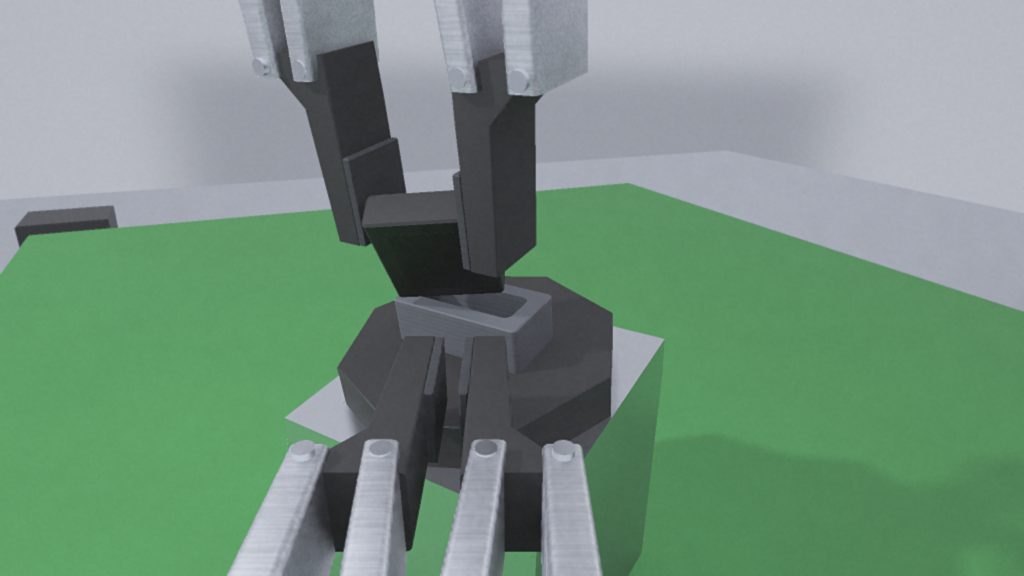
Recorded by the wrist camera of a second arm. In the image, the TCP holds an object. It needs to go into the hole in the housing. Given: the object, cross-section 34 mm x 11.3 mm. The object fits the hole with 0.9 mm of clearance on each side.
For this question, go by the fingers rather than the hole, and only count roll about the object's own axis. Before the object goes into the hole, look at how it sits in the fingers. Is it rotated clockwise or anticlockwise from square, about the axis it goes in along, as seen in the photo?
It's rotated anticlockwise from square.
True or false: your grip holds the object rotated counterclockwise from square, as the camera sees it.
True
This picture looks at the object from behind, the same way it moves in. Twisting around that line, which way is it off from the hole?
Counterclockwise.
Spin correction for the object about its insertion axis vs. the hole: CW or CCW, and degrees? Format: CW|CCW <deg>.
CW 27
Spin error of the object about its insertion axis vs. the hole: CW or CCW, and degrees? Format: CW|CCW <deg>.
CCW 27
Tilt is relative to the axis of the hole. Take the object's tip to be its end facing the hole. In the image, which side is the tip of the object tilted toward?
Right
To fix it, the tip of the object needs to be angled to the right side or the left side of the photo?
It needs to be angled to the left side.
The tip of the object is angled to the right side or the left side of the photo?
It is angled to the right side.
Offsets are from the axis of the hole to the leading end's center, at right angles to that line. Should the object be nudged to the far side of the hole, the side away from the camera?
No
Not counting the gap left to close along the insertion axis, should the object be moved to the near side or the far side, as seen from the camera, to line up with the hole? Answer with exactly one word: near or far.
near
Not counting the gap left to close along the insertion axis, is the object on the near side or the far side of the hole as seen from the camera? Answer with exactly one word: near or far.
far
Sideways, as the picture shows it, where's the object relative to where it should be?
Too far left
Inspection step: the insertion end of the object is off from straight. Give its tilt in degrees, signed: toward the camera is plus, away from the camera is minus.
-27°
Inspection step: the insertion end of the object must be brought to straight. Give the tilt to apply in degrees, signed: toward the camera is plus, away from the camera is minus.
27°
